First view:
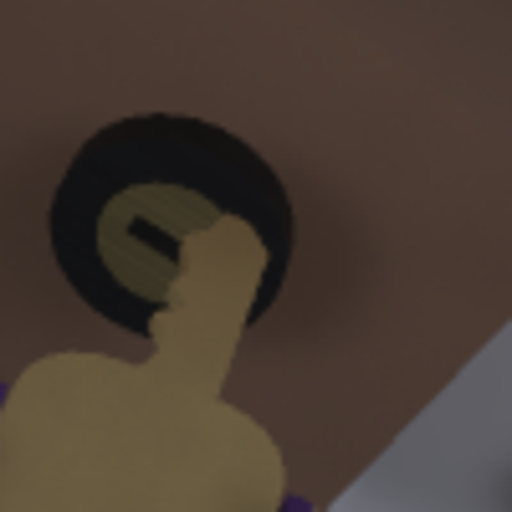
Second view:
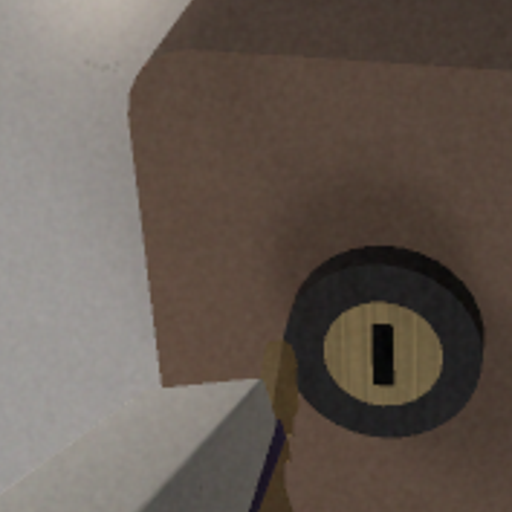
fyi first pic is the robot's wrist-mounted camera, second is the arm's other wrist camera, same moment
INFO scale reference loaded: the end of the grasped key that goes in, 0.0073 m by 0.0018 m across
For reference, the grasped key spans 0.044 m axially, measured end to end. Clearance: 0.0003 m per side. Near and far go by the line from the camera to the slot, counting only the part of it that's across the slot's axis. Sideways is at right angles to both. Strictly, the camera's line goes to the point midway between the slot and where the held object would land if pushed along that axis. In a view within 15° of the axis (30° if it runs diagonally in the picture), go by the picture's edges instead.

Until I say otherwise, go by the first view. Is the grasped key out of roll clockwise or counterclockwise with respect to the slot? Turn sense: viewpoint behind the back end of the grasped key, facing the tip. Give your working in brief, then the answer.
Across its tip, its midline runs from (222, 220) to (245, 230)
Matched to the slot, that would run from (223, 218) to (244, 232)
So it's rolled about 12° counterclockwise
So: counterclockwise

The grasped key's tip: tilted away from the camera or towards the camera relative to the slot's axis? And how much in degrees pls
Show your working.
Tip at (233, 225)
30 mm back along its center line: (142, 458)
If it were straight, that would be at (155, 438)
The difference has a component of 24.5 px away from the camera
At about 10.11 px/mm, that's 24.5 / 10.11 = 2.4 mm
Its back end leans asin(2.4 / 30) = 5° that way, so its tip points towards the camera
So: towards, 5°

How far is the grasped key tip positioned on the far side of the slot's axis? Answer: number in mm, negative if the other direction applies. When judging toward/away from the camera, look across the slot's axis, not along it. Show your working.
The first view: tip at (233, 225), slot at (167, 245)
The second view: tip at (286, 356), slot at (383, 355)
Let g be the gap along the axis, d the offset away from the first view's camera, and s the offset to the right in the first view
s ≈ 4.8 mm
In the first view it looks -3.9 mm out along the axis: 0.57 g + 0.82 d - 0.02 s = -3.9
In the second view it looks 2.4 mm out along the axis: 0.52 g - 0.34 d - 0.79 s = 2.4
Solving: g = 6.1 mm, d = -8.9 mm
So: -8.9

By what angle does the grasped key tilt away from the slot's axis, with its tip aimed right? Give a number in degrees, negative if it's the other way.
1
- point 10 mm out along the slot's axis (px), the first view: (142, 305)
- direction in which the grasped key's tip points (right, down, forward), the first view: [0.13, -0.68, 0.72]
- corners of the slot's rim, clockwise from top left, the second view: (371, 323), (394, 324), (394, 386), (372, 384)
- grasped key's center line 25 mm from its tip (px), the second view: (264, 493)
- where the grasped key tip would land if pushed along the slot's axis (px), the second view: (295, 329)
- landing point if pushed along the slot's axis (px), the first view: (246, 190)
